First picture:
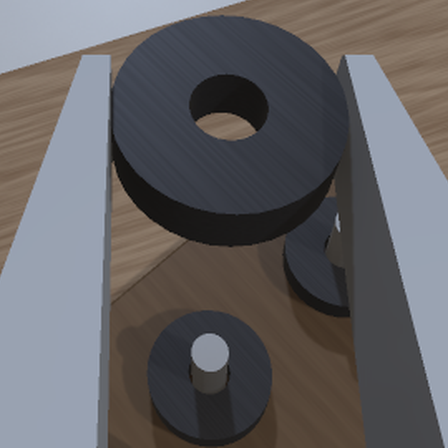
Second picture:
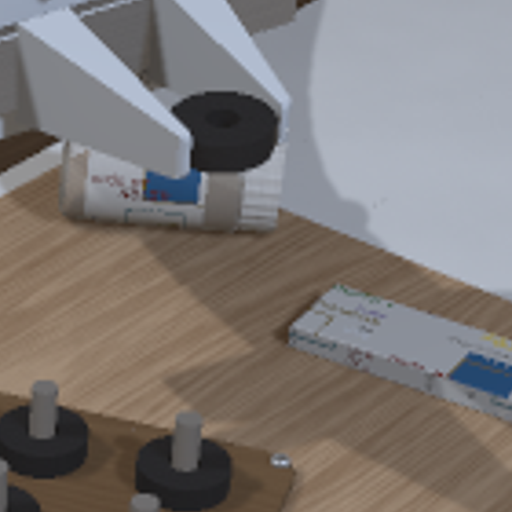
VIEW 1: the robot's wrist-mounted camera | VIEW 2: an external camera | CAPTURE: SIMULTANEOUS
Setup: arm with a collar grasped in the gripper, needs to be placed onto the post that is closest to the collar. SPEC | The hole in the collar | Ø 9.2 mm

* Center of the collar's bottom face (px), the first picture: [223, 143]
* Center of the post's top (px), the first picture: [210, 352]
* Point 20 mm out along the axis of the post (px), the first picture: [211, 321]
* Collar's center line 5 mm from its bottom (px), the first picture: [226, 121]
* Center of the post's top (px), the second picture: [189, 418]
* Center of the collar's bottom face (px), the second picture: [220, 146]
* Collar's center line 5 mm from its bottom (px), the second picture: [221, 129]
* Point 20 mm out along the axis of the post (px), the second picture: [196, 359]
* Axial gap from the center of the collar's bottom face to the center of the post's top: 86.2 mm
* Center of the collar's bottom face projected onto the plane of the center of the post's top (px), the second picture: [188, 420]
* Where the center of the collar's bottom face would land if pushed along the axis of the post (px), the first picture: [213, 347]
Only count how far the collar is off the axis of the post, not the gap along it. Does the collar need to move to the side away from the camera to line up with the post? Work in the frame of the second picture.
Yes
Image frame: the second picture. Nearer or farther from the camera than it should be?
nearer
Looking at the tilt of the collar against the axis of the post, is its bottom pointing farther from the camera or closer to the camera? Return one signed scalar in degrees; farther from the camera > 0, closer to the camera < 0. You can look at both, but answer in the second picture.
4
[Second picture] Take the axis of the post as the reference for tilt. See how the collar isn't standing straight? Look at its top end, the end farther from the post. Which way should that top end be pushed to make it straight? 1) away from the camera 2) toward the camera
1
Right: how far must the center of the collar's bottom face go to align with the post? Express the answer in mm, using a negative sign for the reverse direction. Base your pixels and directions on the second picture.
0.1
